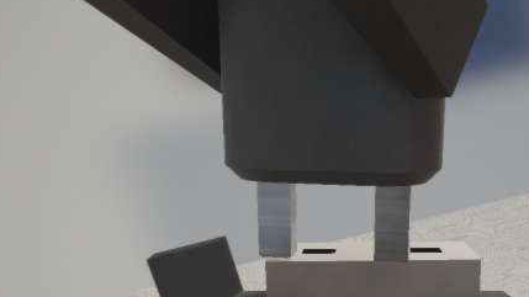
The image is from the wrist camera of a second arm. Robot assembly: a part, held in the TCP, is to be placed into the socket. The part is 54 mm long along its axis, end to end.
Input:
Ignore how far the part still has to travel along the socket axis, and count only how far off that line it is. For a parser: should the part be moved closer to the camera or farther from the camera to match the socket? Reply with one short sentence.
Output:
It should be moved farther from the camera.
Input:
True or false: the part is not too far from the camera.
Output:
True
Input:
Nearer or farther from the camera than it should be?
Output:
nearer
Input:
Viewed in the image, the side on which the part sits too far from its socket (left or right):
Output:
Left
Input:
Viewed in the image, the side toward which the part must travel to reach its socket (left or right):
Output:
Right
